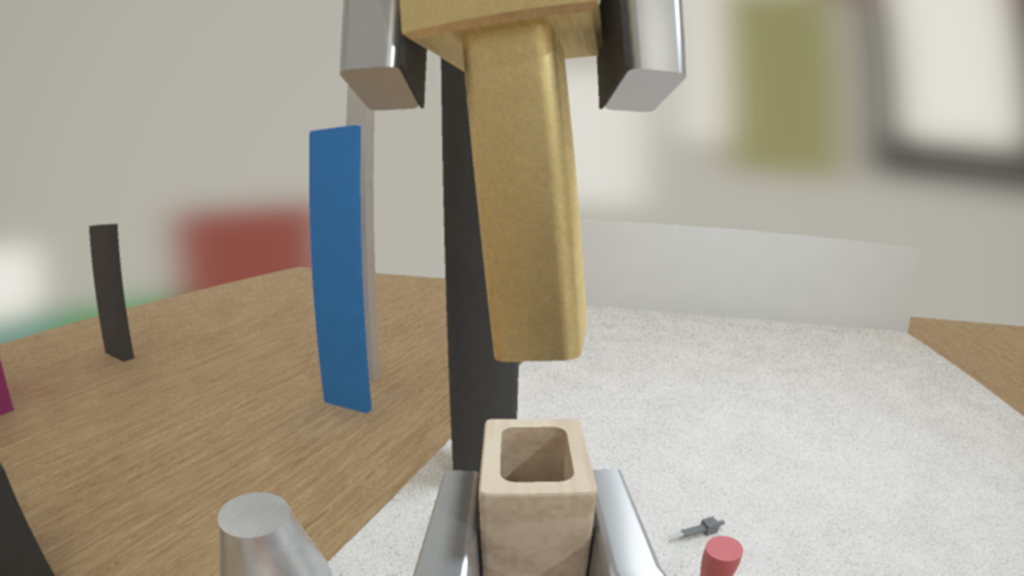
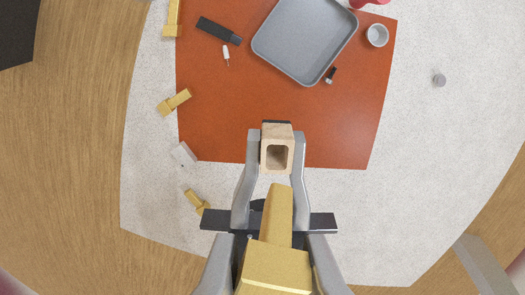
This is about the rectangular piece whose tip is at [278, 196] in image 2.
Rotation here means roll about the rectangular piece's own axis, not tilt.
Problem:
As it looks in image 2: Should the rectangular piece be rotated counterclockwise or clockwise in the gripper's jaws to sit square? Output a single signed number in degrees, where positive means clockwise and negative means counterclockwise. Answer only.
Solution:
-13
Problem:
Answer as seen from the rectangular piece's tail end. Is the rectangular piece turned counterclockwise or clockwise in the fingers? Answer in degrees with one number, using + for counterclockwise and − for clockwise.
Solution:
-13
